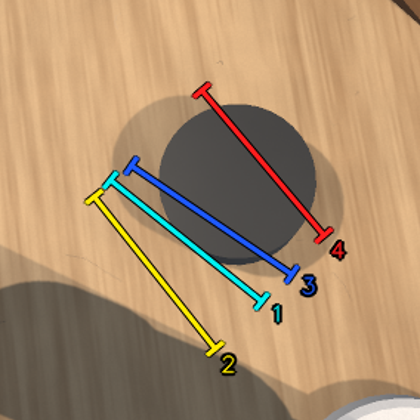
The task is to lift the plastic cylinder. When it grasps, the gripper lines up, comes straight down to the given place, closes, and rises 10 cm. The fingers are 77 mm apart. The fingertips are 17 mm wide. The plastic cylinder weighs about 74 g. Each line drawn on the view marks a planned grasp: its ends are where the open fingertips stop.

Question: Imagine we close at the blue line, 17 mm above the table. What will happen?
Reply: It's held firmly, and lifts cleanly.
